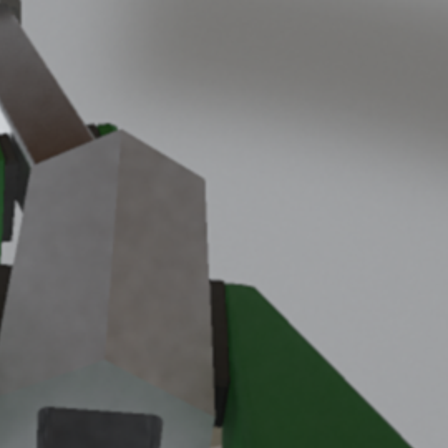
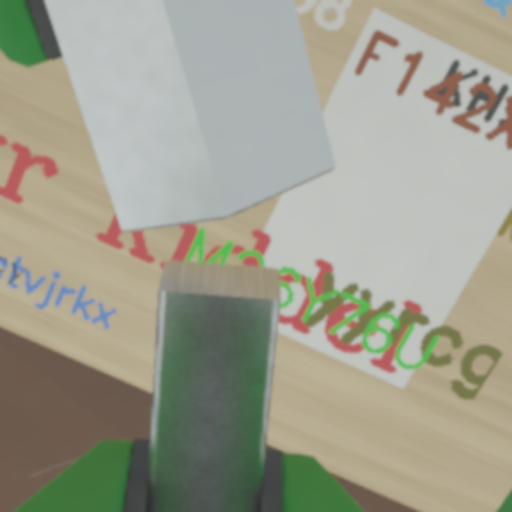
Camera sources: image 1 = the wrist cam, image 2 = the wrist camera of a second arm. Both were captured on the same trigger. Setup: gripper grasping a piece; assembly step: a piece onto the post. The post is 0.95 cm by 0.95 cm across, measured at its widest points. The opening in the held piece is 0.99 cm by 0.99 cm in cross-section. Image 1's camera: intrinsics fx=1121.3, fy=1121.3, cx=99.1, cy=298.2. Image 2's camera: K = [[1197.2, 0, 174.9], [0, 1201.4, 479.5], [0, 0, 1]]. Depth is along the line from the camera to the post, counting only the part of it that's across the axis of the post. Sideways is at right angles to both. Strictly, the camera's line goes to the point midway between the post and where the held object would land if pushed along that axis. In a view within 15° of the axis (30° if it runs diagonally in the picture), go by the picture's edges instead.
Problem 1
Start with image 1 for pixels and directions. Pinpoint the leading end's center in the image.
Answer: (115, 212)
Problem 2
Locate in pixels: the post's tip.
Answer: (94, 239)
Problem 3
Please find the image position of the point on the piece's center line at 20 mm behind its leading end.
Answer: (106, 335)
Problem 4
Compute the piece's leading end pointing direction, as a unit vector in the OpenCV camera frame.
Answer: [0.05, -0.62, 0.78]
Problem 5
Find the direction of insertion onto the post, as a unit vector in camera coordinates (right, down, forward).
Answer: [-0.31, -0.57, 0.76]
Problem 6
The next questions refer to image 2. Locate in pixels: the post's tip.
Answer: (220, 279)
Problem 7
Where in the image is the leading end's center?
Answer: (228, 187)
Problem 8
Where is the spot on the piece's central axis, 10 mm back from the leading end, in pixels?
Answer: (193, 67)
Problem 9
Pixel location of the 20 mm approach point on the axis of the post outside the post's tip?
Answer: (241, 11)
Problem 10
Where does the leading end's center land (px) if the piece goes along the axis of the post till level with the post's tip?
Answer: (223, 256)
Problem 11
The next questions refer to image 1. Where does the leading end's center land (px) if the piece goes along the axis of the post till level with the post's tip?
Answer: (98, 184)
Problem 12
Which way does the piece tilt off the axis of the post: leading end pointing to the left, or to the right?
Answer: Right
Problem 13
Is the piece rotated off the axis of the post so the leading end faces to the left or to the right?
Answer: Right
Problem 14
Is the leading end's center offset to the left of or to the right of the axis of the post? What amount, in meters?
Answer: 0.0034 m right
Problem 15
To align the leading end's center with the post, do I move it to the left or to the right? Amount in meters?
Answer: 0.0034 m left
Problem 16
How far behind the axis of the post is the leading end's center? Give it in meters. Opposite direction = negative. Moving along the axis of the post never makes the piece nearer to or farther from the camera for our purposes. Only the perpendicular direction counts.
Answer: -0.0062
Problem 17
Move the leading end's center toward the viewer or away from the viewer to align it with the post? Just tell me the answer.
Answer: Away
